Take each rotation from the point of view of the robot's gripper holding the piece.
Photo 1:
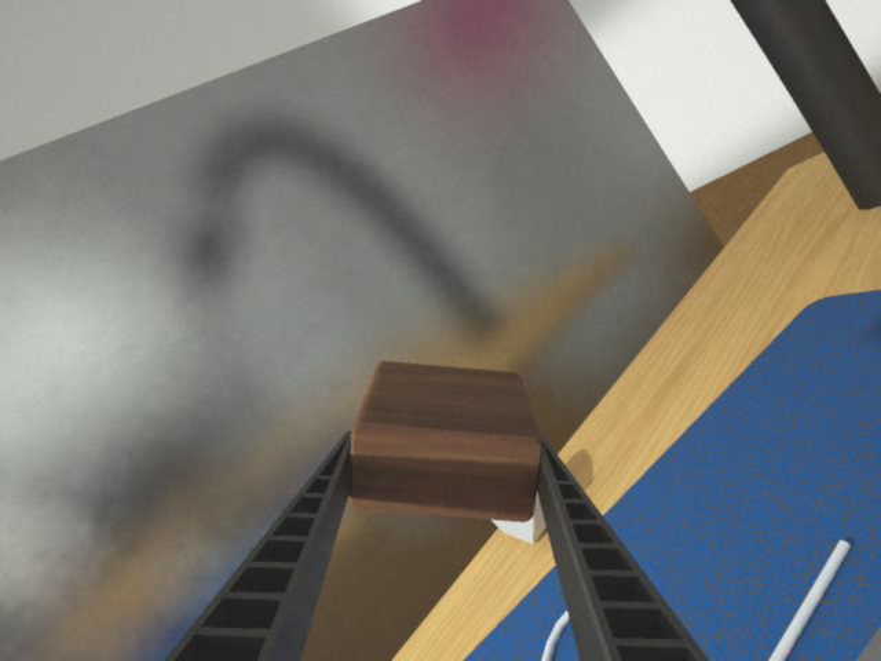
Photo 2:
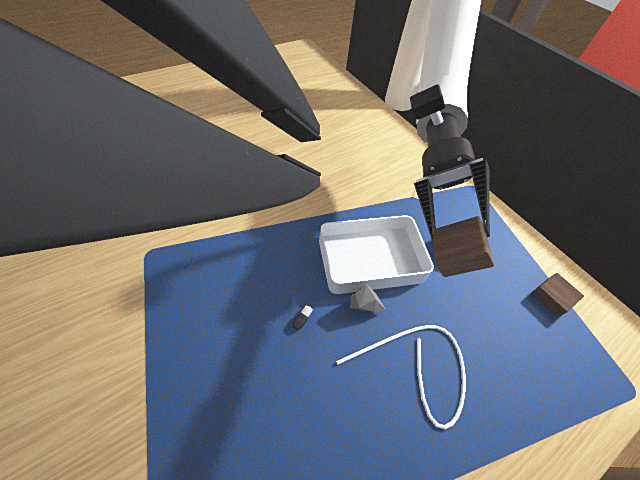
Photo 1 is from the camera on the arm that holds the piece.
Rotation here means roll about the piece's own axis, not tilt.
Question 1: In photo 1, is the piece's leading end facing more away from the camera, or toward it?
Away
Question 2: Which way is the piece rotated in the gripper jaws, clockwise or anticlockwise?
Clockwise
